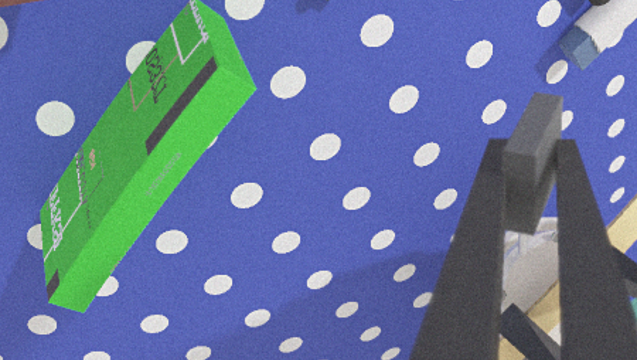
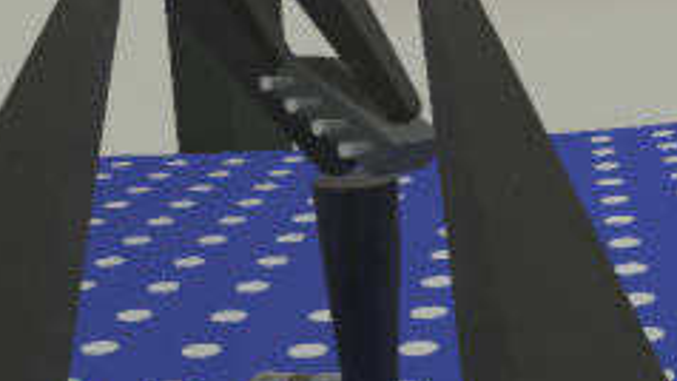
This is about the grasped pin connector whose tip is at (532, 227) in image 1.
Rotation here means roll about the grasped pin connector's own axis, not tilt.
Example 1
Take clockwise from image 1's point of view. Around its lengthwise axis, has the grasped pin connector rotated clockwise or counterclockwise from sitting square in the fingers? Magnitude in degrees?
15 degrees clockwise
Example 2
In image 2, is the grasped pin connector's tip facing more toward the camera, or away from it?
toward
